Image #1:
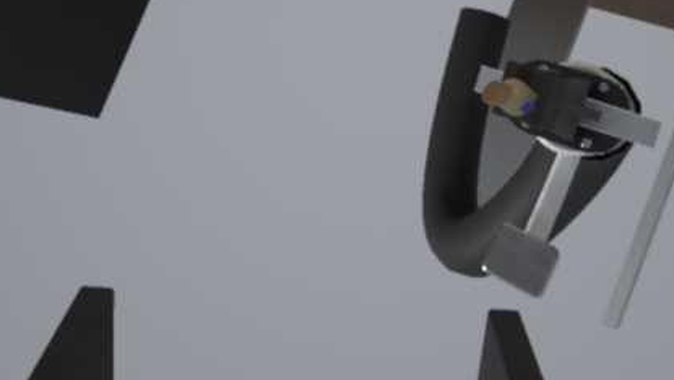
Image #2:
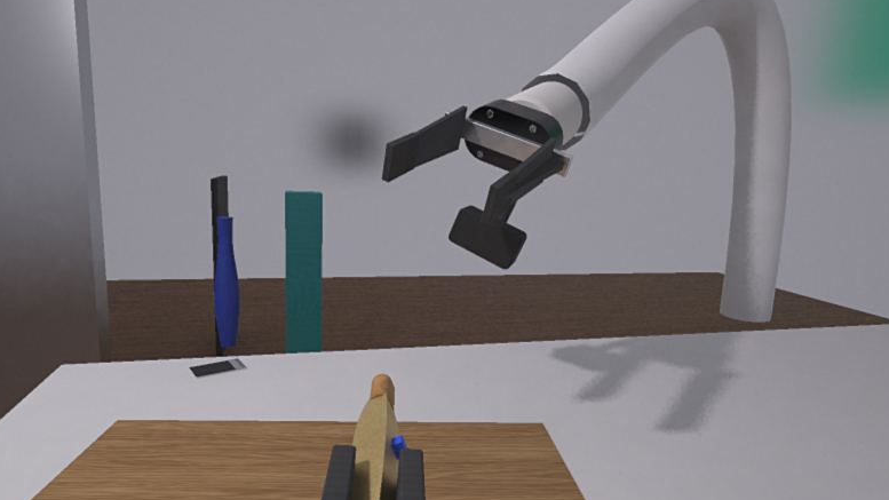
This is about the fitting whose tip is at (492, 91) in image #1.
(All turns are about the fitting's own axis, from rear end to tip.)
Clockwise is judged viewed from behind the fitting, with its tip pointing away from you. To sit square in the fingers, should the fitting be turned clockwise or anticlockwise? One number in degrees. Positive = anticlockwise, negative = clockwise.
-25.3
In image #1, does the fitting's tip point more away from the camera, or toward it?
Toward
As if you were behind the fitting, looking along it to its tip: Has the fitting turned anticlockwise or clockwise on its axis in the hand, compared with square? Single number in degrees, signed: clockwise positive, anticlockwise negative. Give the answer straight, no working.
-25.3
